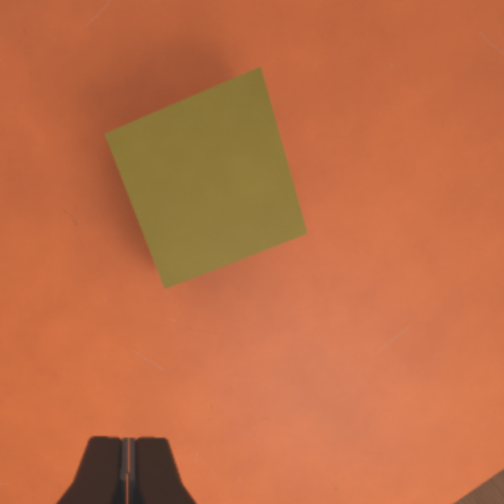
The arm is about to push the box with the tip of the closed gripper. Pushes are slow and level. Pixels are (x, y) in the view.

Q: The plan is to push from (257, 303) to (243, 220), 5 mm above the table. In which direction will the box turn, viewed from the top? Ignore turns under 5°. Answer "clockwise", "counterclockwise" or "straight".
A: counterclockwise

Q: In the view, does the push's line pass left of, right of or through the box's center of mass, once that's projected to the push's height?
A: Right of it

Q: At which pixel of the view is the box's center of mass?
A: (203, 185)

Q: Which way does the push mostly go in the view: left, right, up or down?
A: up
